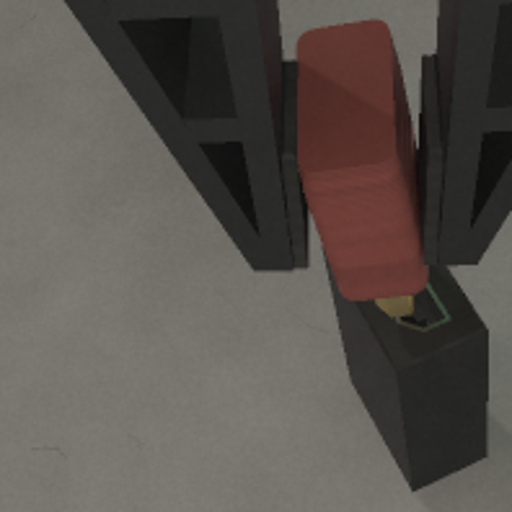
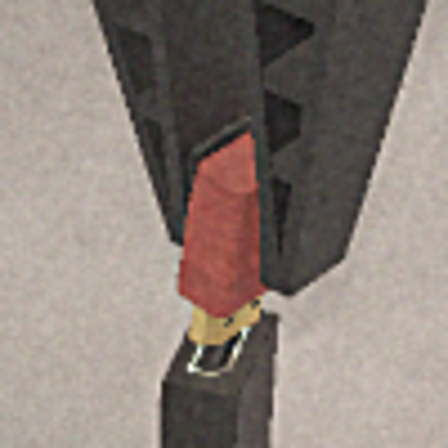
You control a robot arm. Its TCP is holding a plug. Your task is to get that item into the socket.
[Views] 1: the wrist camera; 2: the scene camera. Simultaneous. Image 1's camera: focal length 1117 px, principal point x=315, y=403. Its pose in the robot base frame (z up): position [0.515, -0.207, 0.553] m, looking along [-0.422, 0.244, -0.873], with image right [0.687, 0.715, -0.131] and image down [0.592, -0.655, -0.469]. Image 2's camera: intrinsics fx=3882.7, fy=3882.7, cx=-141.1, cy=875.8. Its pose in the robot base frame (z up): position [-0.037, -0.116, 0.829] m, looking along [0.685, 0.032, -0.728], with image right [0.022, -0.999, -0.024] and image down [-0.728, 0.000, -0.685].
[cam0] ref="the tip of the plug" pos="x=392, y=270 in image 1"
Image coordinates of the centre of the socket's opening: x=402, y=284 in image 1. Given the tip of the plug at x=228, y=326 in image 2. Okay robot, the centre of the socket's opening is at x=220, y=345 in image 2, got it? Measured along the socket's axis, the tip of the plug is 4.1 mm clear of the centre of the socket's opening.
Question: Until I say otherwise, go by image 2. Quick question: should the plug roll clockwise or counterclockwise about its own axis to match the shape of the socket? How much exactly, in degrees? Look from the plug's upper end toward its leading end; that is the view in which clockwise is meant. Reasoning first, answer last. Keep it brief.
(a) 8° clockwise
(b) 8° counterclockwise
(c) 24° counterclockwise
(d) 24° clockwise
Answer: Across its leading end, its midline runs from x=217, y=319 to x=238, y=333
Matched to the socket, that would run from x=214, y=322 to x=241, y=330
So it's rolled about 24° clockwise
Answer: c
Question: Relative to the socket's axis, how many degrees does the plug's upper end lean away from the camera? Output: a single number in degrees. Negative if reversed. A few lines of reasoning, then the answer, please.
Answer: If it were straight, the plug would be seen about 51° from end-on
It's seen about 51° from end-on
Its upper end leans 51 - 51 = 0°
Answer: 0
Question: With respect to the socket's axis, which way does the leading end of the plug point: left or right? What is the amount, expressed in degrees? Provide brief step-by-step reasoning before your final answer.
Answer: Leading end at x=228, y=326
30 mm back along its center line: x=254, y=175
If it were straight, that would be at x=237, y=172
The difference has a component of 17.1 px right
At about 6.53 px/mm, that's 17.1 / 6.53 = 2.6 mm
Its upper end leans asin(2.6 / 30) = 5° that way, so its leading end points left
Answer: 5° left
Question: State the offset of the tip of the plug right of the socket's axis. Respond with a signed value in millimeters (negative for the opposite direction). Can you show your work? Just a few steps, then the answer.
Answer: Leading end at x=228, y=326, socket at x=220, y=345
Gap along the axis ≈ 4.1 mm
Pushed straight in, it lands at x=227, y=346
Its miss has a component of 6.3 px right
Scale that way ≈ 6.26 px/mm
Offset = 6.3 / 6.26 = 1.0 mm
Answer: +1.0
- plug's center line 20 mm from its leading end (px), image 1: x=366, y=174
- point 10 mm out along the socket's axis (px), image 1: x=396, y=238
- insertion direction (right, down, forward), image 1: [0.13, 0.47, 0.87]
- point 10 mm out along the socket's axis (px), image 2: x=223, y=295
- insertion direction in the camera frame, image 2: [0.02, 0.69, 0.73]
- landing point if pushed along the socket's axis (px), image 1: x=394, y=288
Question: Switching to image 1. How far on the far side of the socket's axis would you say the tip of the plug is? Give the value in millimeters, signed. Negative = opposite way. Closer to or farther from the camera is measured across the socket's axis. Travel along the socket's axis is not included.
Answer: -0.4
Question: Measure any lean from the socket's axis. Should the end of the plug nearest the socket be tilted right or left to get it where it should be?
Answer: left
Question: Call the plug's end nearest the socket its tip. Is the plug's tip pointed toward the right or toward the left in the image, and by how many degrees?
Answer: Toward the right, 5°
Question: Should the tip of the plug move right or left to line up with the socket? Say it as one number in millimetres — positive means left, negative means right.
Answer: -1.0
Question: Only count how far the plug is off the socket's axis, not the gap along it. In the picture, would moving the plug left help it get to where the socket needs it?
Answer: No
